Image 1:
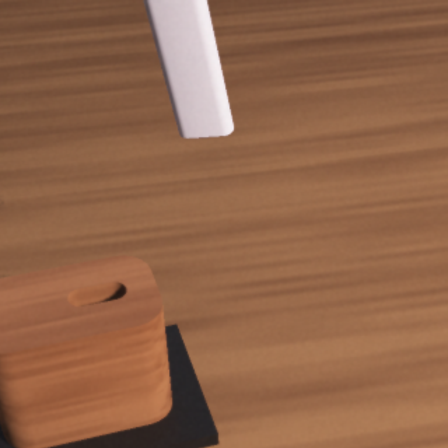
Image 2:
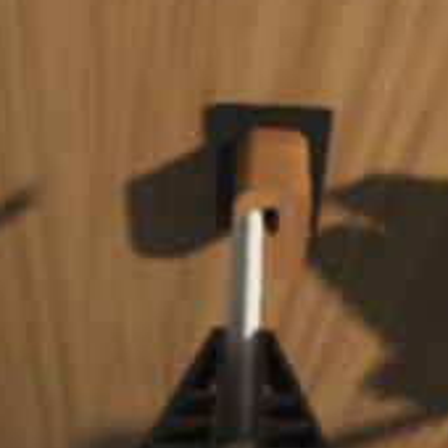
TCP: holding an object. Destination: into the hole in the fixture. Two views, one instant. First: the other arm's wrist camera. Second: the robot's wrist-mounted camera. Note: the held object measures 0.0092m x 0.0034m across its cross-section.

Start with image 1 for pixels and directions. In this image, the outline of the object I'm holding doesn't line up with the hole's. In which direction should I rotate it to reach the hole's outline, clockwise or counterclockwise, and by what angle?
Counterclockwise, 24.1°.
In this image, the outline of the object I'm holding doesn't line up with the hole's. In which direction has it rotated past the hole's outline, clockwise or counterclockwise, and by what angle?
Clockwise, 24.1°.
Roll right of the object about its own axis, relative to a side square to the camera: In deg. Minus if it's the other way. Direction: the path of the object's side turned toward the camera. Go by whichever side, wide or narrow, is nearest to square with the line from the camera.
-16.5
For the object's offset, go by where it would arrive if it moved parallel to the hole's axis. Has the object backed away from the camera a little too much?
Yes
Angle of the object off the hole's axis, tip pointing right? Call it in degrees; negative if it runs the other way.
10.0
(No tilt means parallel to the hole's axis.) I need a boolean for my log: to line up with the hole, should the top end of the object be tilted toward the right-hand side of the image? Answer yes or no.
yes
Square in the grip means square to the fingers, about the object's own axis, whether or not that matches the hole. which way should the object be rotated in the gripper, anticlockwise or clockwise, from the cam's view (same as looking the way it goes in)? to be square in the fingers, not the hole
anticlockwise
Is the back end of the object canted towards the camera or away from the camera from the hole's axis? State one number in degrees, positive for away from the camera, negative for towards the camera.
-2.0
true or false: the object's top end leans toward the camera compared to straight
true
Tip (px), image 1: (206, 132)
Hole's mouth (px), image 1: (97, 294)
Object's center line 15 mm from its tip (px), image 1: (186, 48)
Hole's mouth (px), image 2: (269, 222)
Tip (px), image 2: (246, 222)
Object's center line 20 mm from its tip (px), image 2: (243, 306)
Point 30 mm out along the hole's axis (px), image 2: (268, 314)
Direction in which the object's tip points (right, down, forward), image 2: [0.04, -0.90, 0.43]
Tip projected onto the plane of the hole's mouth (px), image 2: (249, 151)
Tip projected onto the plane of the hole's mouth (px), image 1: (211, 248)
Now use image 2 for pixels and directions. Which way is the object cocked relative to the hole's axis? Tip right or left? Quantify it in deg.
0.1° right
